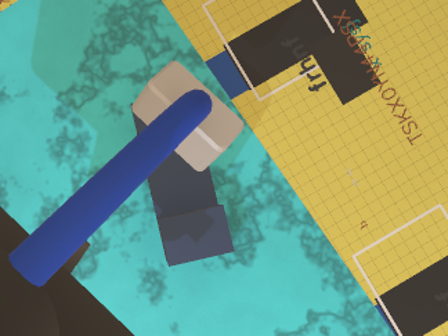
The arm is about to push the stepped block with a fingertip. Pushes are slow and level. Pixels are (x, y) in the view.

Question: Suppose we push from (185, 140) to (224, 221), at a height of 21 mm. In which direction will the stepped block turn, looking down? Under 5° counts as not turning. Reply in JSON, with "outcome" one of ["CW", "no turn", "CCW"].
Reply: {"outcome": "CW"}
